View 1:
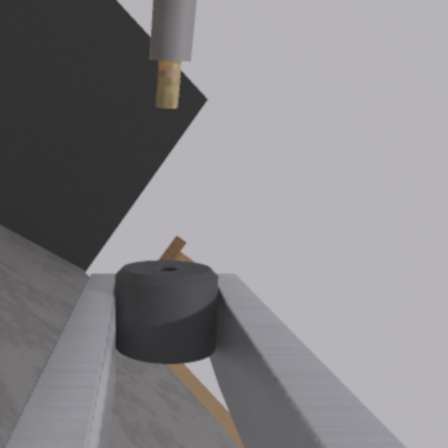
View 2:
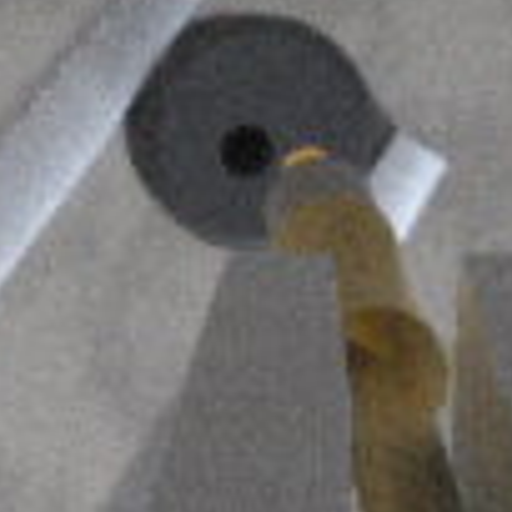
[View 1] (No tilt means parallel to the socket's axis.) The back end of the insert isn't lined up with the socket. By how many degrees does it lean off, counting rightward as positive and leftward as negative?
+4°

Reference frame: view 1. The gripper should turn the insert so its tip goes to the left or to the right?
So the tip goes to the right.

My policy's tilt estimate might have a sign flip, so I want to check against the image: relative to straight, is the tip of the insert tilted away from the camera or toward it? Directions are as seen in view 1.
The tip is tilted away from the camera.
